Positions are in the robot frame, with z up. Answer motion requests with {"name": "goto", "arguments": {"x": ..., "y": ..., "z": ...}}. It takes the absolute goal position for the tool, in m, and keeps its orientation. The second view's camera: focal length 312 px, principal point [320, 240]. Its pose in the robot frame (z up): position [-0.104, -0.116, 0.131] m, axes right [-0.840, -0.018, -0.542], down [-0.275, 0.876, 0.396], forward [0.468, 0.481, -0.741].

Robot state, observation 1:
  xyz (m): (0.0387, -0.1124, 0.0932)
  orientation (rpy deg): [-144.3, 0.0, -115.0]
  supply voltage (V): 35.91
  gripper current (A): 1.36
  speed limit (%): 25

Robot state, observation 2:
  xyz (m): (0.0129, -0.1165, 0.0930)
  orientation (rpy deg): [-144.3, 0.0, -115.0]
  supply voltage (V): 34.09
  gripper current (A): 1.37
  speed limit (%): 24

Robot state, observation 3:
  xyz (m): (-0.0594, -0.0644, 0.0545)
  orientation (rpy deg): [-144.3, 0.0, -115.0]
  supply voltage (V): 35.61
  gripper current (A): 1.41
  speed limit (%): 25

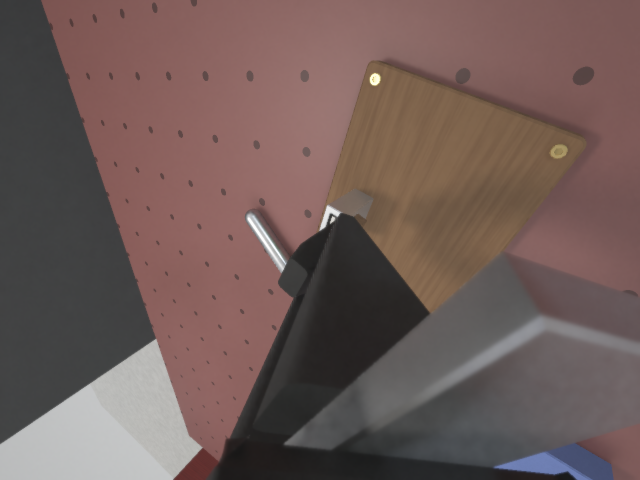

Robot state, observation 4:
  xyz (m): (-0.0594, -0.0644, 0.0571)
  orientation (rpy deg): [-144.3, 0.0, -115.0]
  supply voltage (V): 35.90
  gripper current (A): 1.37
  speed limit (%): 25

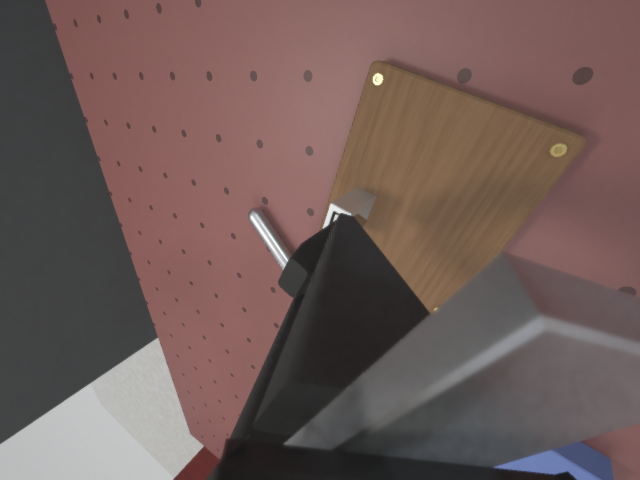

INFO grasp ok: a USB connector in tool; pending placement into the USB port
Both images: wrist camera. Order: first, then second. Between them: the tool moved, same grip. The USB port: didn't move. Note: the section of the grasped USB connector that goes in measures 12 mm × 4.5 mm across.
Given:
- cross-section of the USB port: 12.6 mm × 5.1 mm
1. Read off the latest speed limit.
25%
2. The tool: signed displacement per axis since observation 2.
(-0.0723, 0.0521, -0.0359)
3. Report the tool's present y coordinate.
-0.0644 m
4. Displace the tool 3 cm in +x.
{"name": "goto", "arguments": {"x": -0.0294, "y": -0.0644, "z": 0.0571}}
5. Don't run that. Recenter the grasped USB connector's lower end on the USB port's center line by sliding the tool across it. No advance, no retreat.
{"name": "goto", "arguments": {"x": -0.0479, "y": -0.0601, "z": 0.0571}}
